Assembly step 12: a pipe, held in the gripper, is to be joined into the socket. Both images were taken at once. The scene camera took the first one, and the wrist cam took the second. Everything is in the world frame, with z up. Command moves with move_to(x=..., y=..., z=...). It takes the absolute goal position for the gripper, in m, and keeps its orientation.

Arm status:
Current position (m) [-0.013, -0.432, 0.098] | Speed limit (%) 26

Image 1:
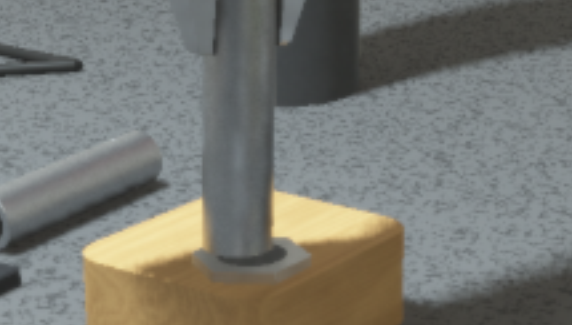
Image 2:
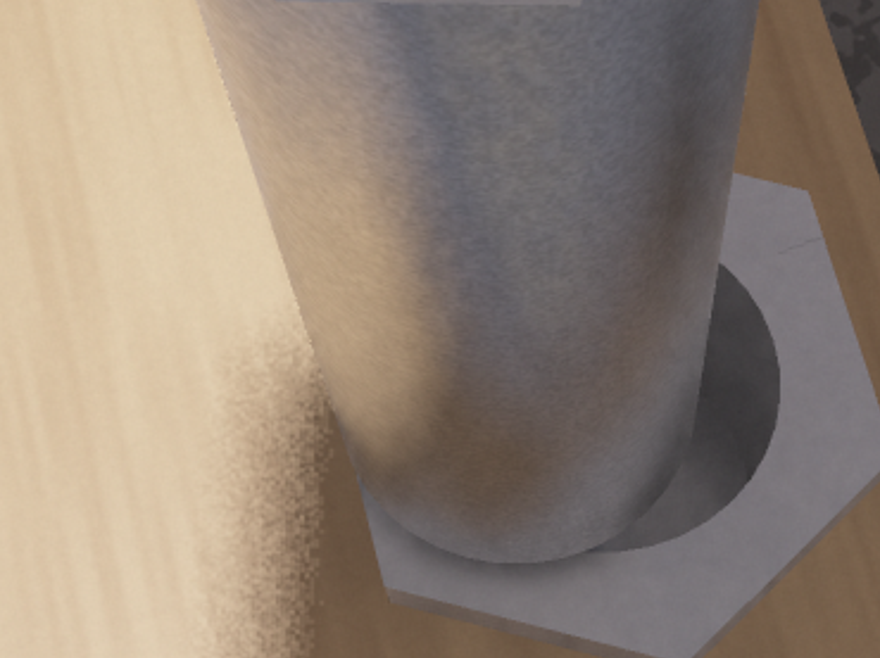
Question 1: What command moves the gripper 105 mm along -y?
move_to(x=-0.013, y=-0.537, z=0.098)
